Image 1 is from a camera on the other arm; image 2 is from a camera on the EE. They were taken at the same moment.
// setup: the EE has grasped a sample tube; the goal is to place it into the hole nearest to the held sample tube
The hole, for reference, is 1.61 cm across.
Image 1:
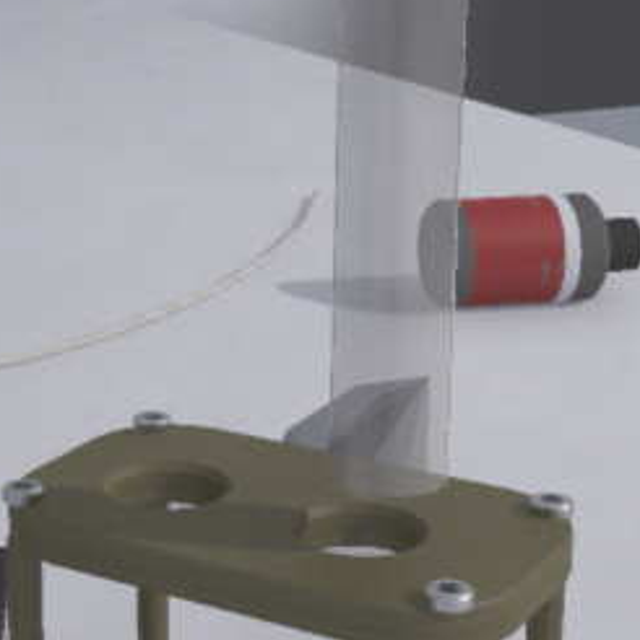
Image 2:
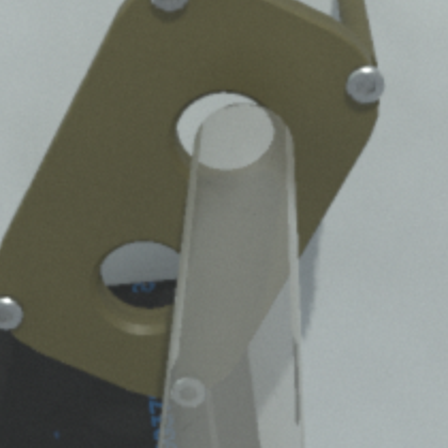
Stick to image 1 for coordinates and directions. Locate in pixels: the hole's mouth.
(359, 528)

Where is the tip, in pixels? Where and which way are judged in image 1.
(387, 481)

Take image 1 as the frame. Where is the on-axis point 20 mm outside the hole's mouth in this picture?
(363, 386)

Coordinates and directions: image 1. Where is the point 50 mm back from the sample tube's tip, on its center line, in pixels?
(399, 103)

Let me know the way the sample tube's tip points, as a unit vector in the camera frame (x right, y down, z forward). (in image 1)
[0.01, 0.96, 0.27]

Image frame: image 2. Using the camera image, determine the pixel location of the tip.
(243, 145)

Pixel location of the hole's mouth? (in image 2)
(224, 142)

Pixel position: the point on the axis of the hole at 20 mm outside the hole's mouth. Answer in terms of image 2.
(220, 204)

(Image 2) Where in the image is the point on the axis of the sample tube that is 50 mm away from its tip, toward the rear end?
(236, 338)

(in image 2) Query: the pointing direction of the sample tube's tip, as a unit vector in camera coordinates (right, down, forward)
[0.00, -0.31, 0.95]

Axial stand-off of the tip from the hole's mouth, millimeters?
8 mm

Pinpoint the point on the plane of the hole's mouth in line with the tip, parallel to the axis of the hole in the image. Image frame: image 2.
(244, 123)

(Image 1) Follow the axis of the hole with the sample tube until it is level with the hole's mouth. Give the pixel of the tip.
(385, 538)

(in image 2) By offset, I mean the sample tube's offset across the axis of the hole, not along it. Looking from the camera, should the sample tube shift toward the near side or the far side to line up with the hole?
Far side

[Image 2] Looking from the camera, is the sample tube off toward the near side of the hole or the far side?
Near side

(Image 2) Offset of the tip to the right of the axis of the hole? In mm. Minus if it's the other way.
3

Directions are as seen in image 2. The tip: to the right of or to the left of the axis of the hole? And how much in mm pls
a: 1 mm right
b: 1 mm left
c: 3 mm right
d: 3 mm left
c

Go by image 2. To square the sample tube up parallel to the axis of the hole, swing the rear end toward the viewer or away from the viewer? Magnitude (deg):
0 deg
